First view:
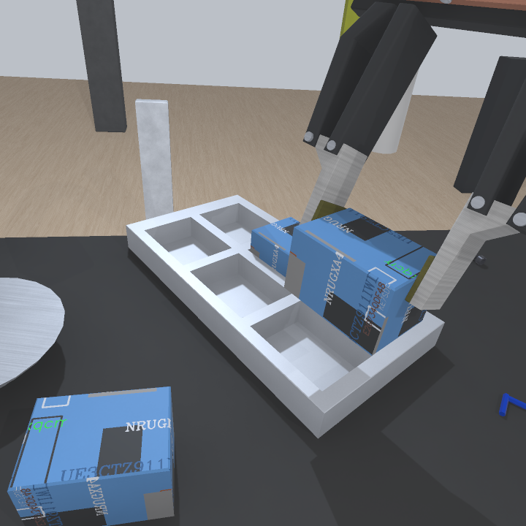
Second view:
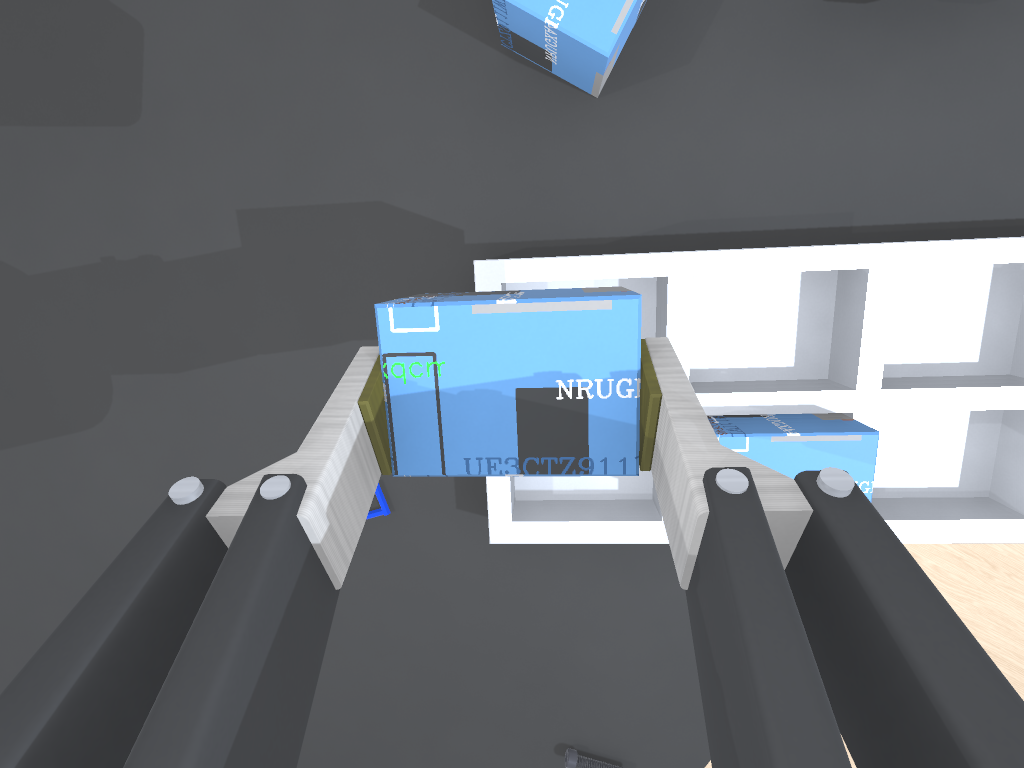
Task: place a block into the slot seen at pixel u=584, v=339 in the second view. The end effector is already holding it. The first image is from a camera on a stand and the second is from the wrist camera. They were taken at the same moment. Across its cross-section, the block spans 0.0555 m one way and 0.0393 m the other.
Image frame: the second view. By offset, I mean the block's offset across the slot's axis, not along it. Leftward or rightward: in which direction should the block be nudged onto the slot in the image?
Rightward
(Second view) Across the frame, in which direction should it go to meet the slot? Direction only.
right
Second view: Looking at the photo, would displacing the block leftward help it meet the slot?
No
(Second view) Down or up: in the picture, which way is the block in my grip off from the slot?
down
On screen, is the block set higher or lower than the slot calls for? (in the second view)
lower
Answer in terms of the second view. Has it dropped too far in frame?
Yes
